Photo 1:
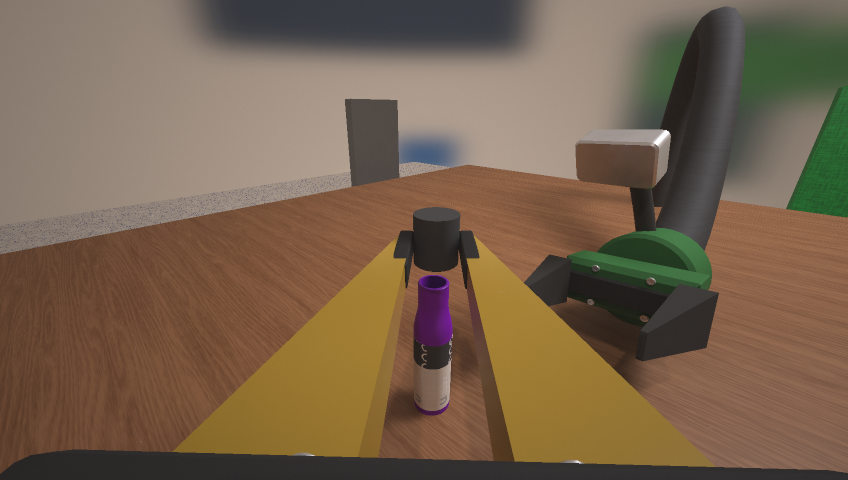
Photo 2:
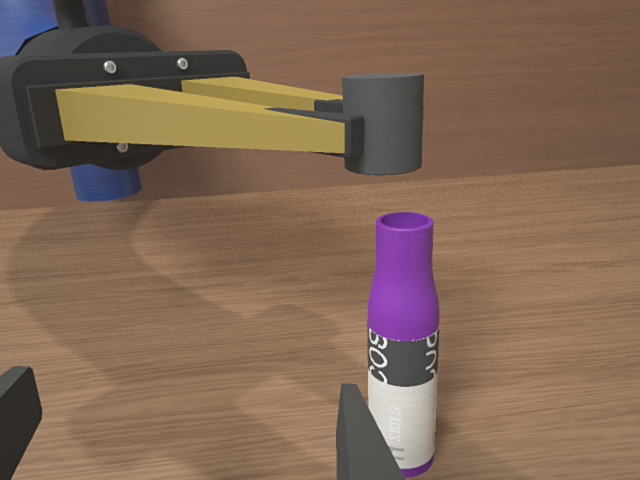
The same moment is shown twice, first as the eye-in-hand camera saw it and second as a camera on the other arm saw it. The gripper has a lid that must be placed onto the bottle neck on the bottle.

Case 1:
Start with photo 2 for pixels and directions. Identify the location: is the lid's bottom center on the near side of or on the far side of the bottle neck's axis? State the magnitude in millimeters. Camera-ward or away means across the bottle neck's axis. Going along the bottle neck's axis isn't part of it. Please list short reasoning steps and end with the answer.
Photo 2: bottom at (382, 166), bottle neck at (404, 220)
Photo 1: bottom at (435, 261), bottle neck at (433, 281)
Let g be the gap along the axis, d the offset away from photo 2's camera, and s the offset to the right in photo 2
s ≈ -6.4 mm
In photo 2 it looks 15.7 mm out along the axis: 0.95 g + 0.32 d + 0.01 s = 15.7
In photo 1 it looks 0.9 mm across the axis (right is positive): -0.82 d - 0.57 s = 0.9
Solving: g = 15.5 mm, d = 3.4 mm
=> 3.4 mm to the far side

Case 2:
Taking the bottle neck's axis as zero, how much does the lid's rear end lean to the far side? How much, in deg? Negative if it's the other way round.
0
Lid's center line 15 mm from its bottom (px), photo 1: (436, 234)
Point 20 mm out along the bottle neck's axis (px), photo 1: (434, 248)
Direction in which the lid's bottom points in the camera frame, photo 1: [0.00, 0.93, 0.37]
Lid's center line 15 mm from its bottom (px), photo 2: (382, 114)
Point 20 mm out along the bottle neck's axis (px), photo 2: (405, 153)
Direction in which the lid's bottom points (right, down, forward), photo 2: [0.04, 0.94, 0.35]
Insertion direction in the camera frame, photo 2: [0.04, 0.94, 0.35]
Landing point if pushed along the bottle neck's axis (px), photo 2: (382, 216)
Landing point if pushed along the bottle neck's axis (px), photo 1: (435, 288)
